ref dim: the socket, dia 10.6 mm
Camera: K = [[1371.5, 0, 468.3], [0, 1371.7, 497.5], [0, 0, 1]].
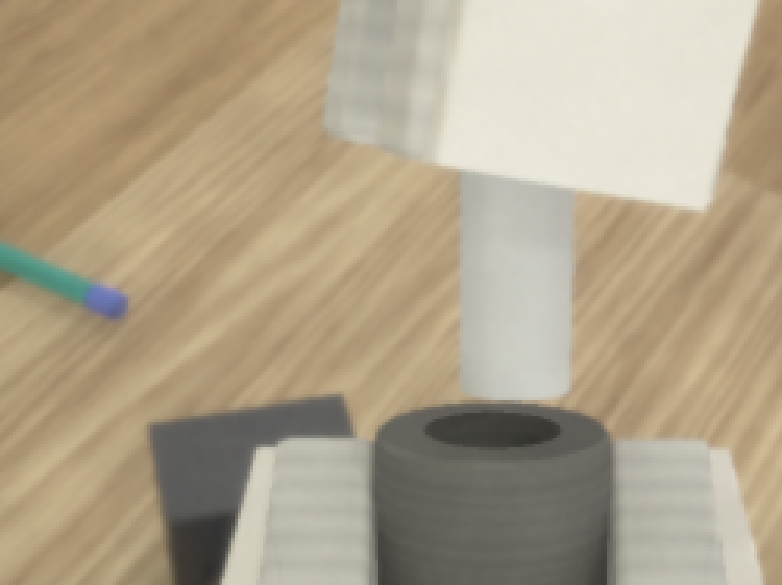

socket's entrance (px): (492, 429)
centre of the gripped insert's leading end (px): (515, 387)
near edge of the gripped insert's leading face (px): (515, 401)
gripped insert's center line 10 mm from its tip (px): (516, 253)
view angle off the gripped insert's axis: 76°
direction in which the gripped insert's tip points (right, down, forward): [0.00, 0.95, 0.31]
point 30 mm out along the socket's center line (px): (493, 15)
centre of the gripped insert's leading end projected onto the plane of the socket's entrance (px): (514, 435)
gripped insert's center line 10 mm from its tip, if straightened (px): (516, 253)
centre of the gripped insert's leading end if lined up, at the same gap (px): (492, 382)

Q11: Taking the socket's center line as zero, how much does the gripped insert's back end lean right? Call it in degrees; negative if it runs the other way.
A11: 0
